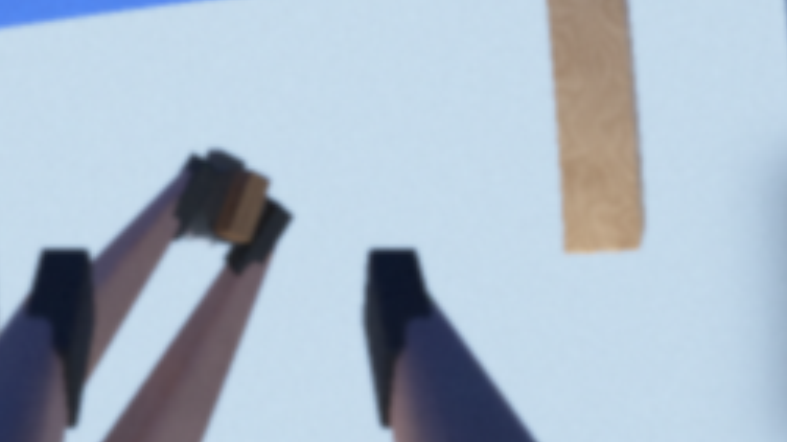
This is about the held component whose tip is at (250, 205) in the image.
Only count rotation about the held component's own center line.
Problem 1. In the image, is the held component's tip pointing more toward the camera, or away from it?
Toward

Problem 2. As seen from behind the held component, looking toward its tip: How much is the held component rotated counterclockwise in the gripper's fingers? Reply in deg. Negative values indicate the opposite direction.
-4.1
